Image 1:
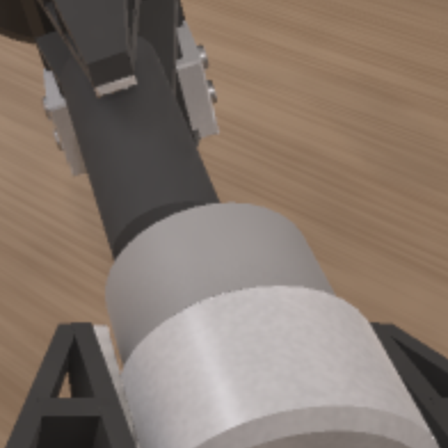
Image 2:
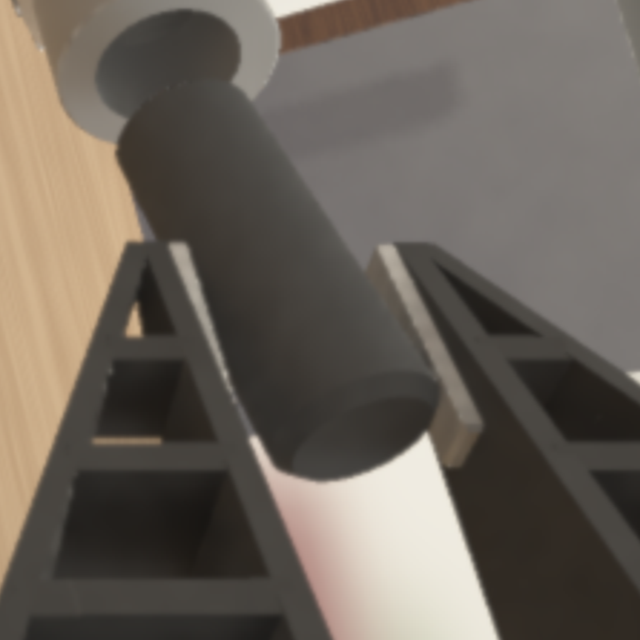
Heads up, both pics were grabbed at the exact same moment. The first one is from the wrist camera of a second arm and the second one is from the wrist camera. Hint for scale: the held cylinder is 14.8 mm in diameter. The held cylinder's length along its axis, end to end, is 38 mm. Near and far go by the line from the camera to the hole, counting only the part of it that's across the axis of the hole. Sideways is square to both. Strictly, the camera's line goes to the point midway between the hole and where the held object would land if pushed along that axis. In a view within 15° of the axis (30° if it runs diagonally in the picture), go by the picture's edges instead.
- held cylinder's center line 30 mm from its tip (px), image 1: (119,102)

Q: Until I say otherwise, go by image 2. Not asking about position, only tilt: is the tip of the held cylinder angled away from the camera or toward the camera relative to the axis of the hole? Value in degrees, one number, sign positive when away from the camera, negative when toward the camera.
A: -3

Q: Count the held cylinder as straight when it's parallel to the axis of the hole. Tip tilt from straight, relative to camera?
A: 3° toward the camera.
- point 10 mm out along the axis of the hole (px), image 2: (193,131)
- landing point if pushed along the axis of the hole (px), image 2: (162,83)
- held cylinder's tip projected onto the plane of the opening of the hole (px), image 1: (186,286)
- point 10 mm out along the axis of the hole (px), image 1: (184,228)
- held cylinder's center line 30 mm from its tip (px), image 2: (314,357)
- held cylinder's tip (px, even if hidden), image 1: (173,251)

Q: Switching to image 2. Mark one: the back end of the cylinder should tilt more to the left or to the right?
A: left

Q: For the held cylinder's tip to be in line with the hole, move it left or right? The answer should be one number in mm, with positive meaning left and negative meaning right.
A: -1.1

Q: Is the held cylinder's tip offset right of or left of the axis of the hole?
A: left
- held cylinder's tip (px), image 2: (178,125)

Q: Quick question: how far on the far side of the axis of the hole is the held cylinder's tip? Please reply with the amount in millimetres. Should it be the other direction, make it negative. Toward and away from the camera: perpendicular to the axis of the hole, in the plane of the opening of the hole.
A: 1.9

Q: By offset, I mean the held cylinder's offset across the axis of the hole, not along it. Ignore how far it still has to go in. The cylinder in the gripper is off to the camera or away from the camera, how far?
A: Away from the camera, 1.9 mm.
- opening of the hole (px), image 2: (168,68)
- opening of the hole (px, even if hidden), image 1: (204,280)
